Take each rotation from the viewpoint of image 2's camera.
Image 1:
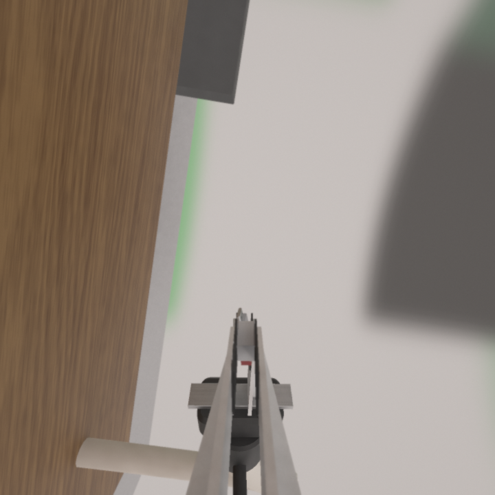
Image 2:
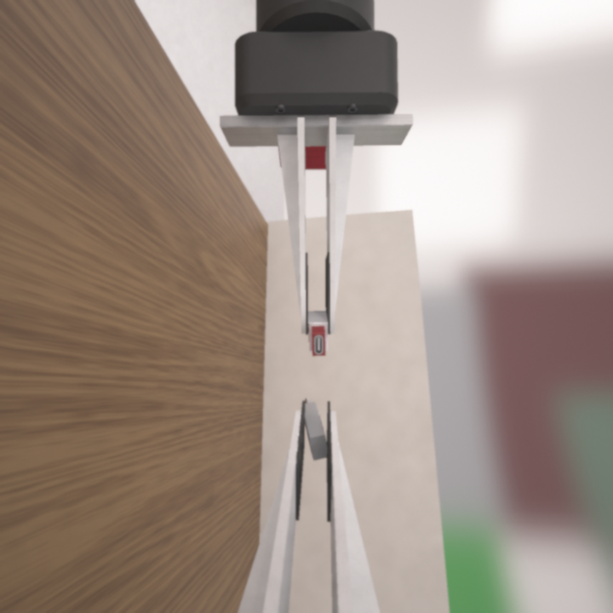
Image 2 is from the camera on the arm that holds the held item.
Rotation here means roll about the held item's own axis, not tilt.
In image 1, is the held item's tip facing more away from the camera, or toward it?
toward

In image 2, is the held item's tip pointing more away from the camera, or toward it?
away
